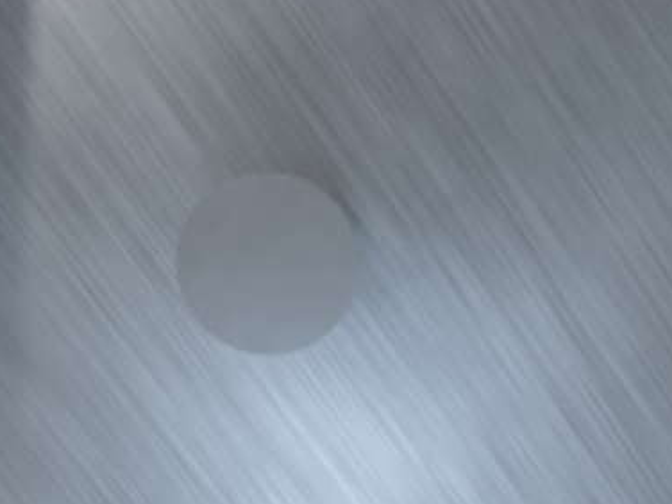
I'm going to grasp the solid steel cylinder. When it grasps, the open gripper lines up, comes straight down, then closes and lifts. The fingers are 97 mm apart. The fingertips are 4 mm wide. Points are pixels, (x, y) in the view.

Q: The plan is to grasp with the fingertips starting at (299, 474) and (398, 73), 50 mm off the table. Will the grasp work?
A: No.
